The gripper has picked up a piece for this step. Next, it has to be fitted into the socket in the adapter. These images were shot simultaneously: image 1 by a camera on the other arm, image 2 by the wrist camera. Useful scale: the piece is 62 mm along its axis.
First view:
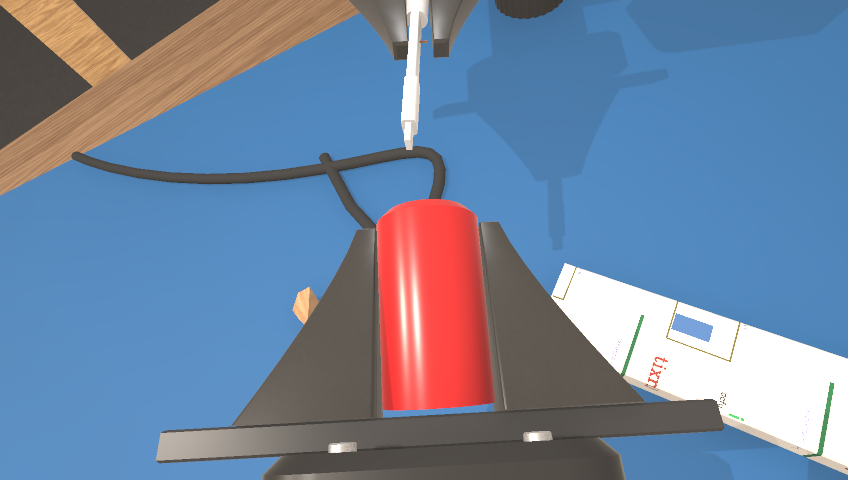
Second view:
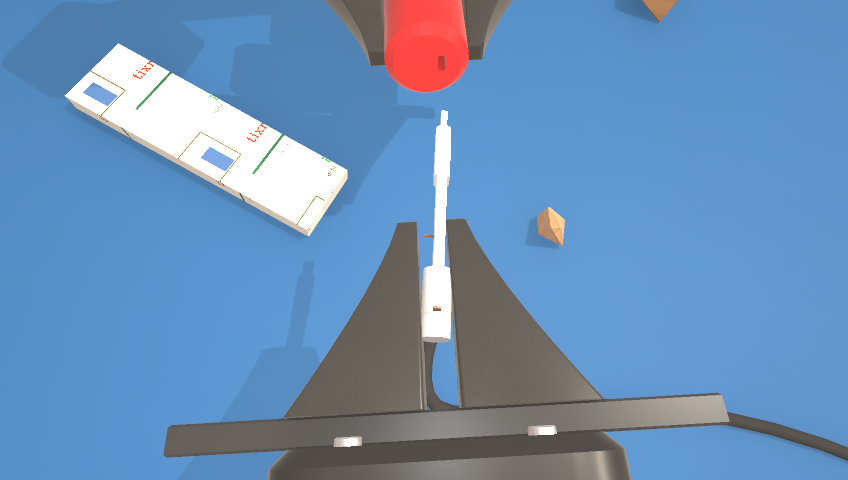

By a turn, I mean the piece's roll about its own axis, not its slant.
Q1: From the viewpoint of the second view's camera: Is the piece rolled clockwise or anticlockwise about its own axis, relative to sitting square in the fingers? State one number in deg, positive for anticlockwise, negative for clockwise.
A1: -4

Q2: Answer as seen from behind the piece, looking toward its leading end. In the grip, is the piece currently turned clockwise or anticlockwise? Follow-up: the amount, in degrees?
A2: 4° clockwise

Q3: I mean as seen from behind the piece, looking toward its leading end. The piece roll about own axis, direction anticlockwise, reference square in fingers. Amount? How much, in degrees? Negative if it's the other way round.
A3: -4
